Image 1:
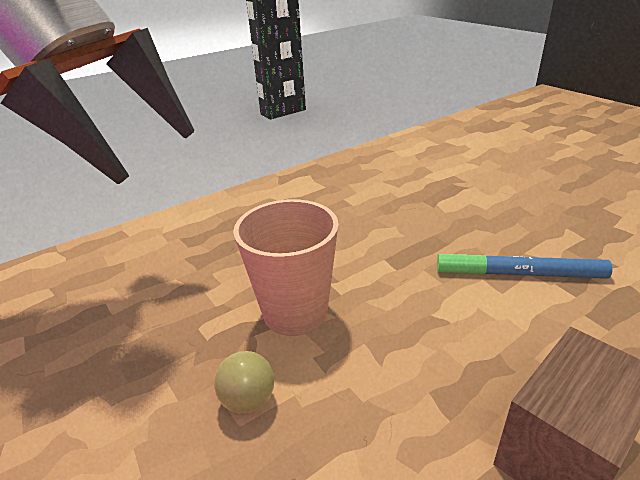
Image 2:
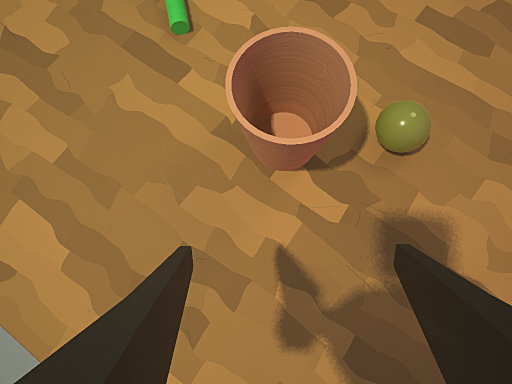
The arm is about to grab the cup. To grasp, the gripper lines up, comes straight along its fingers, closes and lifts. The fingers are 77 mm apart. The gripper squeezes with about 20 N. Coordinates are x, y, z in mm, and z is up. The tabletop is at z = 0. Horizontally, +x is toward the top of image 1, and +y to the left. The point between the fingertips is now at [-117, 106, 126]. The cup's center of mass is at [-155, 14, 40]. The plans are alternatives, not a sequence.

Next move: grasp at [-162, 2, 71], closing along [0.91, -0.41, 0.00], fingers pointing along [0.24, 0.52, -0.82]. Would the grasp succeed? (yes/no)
yes

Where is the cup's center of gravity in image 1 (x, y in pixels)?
[291, 274]

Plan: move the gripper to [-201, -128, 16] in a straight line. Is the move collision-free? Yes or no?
No

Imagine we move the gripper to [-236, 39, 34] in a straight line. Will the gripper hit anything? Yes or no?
Yes

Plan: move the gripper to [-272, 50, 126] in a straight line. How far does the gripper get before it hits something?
All the way

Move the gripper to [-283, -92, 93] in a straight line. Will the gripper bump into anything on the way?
No

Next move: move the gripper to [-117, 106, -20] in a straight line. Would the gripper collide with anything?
Yes
